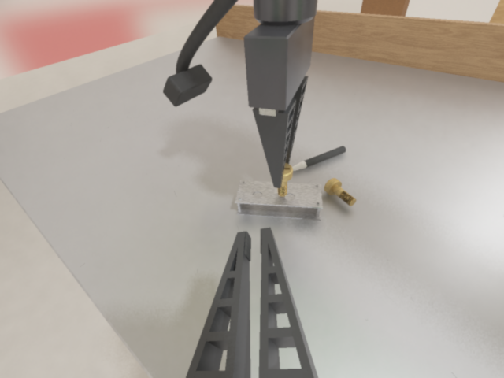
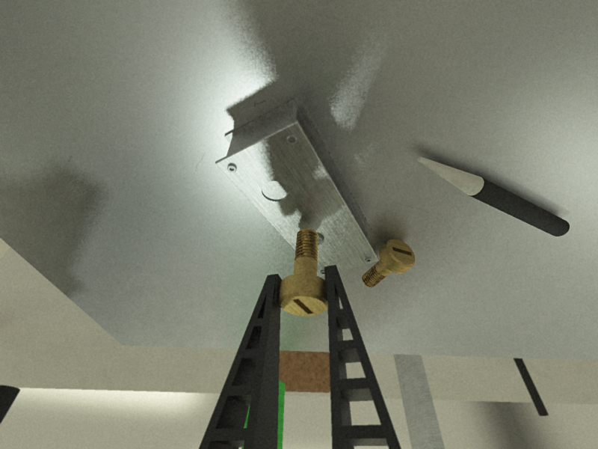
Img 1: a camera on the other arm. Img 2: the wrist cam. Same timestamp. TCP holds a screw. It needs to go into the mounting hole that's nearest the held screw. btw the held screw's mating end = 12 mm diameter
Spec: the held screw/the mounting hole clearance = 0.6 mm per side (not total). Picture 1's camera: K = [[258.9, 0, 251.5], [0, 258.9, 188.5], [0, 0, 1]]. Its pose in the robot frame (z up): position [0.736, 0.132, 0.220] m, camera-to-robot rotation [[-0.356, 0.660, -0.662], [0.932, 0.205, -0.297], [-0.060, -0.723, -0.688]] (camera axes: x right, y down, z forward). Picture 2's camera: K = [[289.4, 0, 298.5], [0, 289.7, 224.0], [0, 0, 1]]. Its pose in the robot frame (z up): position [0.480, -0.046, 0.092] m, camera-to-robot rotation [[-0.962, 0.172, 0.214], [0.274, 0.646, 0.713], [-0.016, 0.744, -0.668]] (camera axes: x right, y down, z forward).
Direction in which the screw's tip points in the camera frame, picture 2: [0.06, -0.75, 0.65]
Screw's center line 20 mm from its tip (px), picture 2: (305, 265)
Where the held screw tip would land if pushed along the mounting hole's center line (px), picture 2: (307, 228)
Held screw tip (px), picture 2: (307, 234)
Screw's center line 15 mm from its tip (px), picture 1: (282, 185)
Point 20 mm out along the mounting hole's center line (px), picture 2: (313, 268)
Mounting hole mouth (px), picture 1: (290, 197)
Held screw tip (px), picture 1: (282, 193)

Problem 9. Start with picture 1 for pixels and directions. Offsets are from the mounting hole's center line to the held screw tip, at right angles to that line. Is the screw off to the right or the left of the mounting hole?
It's off to the left.

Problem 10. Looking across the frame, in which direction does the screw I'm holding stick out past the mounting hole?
To the left.
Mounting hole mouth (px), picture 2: (313, 239)
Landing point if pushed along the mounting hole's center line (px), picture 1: (282, 195)
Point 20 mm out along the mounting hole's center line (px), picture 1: (290, 185)

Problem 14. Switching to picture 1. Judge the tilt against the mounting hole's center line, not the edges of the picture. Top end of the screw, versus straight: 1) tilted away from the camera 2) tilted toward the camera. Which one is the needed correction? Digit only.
1

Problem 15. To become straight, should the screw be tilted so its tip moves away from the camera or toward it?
It should be tilted so its tip moves toward the camera.

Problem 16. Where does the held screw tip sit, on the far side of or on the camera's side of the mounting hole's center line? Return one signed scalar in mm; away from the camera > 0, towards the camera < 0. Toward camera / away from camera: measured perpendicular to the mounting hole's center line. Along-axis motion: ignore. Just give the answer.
1.4

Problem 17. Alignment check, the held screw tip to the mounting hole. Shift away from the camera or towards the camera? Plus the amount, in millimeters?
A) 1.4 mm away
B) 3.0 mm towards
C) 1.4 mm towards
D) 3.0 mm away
C
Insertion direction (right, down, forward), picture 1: [0.06, 0.72, 0.69]

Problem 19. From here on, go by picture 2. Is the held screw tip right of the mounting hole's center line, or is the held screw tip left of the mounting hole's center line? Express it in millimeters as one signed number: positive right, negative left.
-3.2

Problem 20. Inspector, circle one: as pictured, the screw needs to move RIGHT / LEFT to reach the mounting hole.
Right
